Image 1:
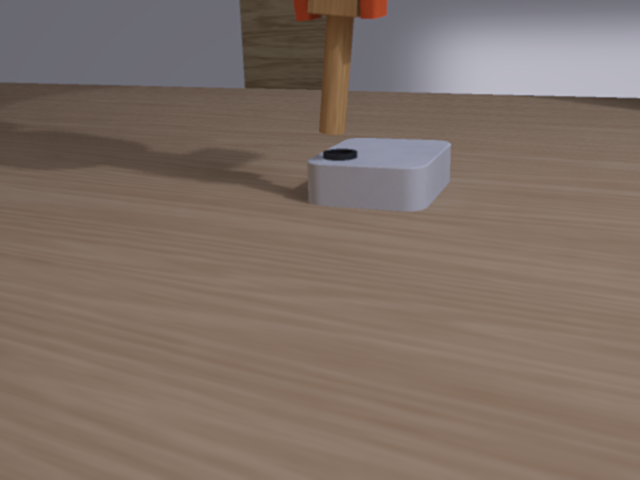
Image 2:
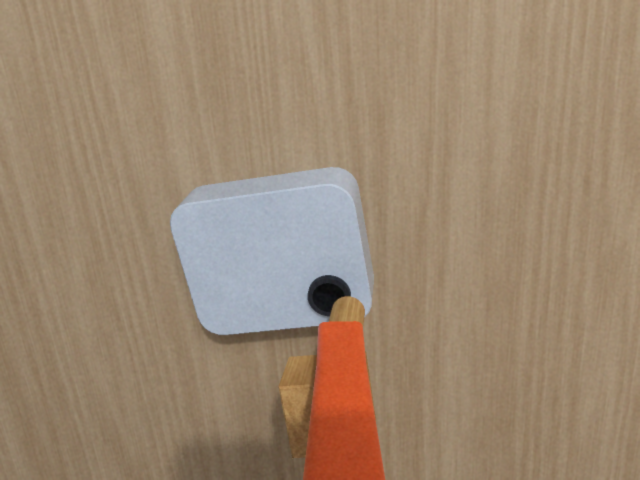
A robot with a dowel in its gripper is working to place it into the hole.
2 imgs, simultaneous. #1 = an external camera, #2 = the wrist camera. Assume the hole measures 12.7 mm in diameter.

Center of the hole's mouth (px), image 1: (340, 151)
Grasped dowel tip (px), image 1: (332, 132)
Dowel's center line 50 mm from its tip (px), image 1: (340, 19)
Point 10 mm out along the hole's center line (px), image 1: (339, 130)
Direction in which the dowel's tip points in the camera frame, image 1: [-0.06, 0.93, 0.36]
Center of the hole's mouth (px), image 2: (328, 297)
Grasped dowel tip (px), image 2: (348, 311)
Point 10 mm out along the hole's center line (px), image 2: (325, 311)
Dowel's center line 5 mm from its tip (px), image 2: (347, 317)
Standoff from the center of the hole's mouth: 11 mm
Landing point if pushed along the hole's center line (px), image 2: (350, 297)
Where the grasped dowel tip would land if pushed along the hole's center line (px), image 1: (332, 155)
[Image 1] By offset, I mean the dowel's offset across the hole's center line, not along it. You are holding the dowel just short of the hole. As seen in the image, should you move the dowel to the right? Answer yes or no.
Yes
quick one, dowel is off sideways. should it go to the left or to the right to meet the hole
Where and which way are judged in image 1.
to the right
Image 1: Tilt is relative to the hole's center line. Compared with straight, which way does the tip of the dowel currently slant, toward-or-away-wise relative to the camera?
Away from the camera
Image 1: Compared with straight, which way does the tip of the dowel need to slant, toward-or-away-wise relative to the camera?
Toward the camera
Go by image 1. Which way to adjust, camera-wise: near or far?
Far.
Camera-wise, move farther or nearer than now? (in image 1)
Farther
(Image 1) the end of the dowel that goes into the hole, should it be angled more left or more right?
right
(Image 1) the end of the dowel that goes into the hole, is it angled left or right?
left
